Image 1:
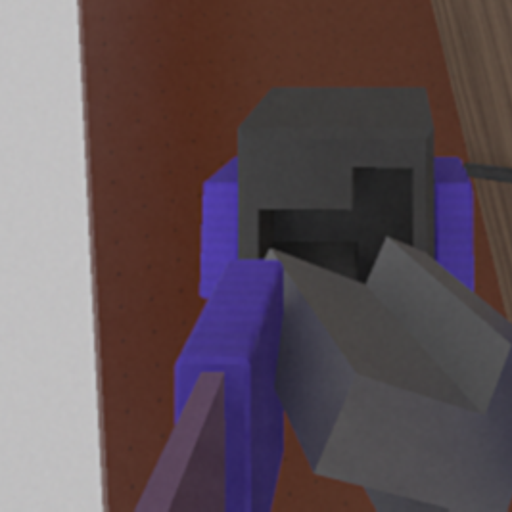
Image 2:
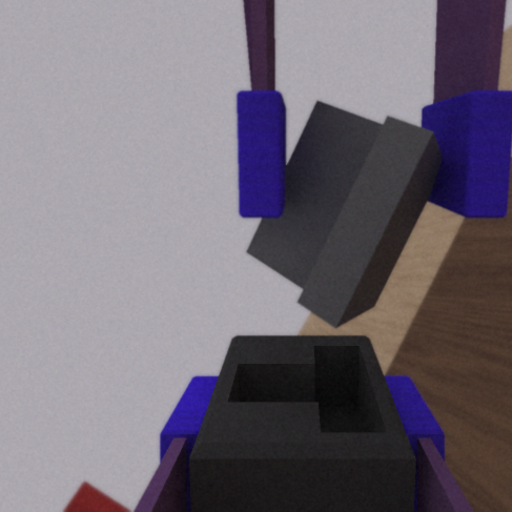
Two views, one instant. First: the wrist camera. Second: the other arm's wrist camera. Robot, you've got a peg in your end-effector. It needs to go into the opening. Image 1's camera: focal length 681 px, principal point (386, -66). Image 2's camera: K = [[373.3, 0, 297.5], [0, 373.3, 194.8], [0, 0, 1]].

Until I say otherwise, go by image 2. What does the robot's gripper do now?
Swing the peg's back end 25.2° left and 2.6° towards the camera, pivoting on its leading end. Turn it 28.7° counterclockwise, as seen from its back end. Then slide it straight in.
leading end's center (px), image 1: (326, 306)
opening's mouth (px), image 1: (335, 245)
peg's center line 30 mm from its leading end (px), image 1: (416, 428)
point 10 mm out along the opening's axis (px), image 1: (330, 271)
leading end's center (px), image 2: (304, 281)
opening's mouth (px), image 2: (301, 381)
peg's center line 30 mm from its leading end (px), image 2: (370, 146)
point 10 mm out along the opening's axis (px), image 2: (302, 335)
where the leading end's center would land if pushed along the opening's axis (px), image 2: (304, 380)
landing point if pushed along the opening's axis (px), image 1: (338, 243)
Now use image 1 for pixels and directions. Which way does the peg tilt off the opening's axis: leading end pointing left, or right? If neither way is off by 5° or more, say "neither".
left
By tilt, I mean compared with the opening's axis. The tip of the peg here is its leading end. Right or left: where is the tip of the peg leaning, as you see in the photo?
left
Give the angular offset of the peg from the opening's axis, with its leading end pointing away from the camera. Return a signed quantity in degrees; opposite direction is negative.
7.3
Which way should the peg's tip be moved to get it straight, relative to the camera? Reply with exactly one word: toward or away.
toward
